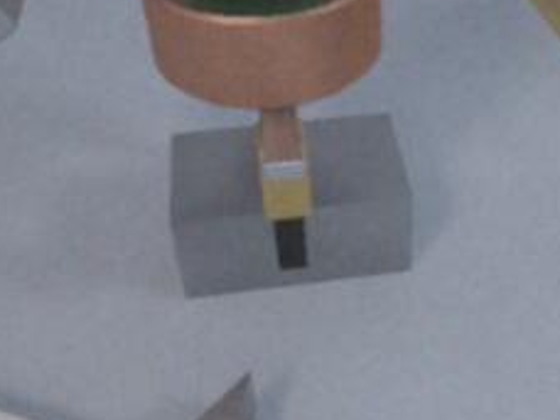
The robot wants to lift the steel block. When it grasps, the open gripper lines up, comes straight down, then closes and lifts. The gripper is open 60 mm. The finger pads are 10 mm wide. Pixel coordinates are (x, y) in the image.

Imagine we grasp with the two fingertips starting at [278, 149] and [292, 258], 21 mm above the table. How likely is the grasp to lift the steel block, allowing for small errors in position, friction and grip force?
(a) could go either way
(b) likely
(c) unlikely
b
